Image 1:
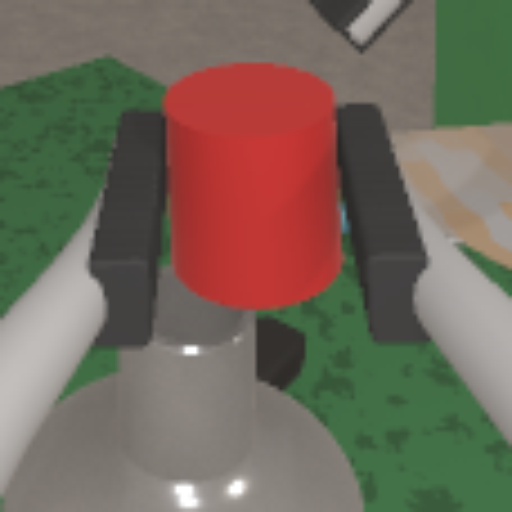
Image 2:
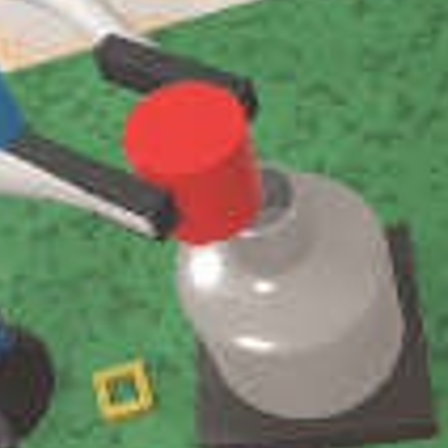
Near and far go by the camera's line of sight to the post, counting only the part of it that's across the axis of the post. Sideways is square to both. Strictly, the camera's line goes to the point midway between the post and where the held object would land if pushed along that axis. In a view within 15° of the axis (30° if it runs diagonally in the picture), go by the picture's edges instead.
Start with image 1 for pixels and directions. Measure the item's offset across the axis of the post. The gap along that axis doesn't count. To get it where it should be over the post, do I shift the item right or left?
left
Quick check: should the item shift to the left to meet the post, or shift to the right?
It should shift to the left.
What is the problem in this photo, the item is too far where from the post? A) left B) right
B
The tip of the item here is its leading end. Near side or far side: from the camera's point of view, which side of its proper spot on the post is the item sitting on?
Near side
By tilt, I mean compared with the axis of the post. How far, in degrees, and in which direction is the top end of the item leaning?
4° to the left
